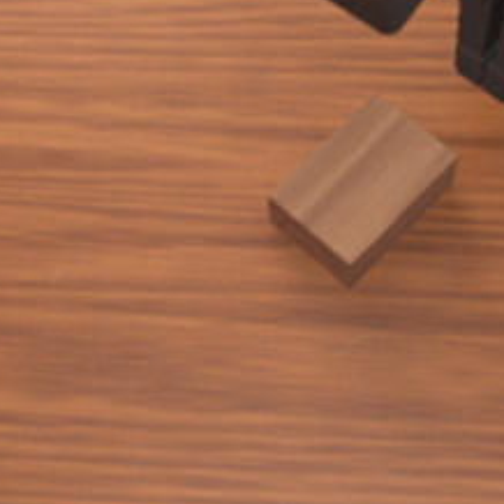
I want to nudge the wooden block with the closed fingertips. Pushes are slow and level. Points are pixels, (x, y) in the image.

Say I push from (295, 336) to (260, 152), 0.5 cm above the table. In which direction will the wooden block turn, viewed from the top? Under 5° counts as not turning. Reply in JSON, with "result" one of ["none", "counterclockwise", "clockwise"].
{"result": "clockwise"}
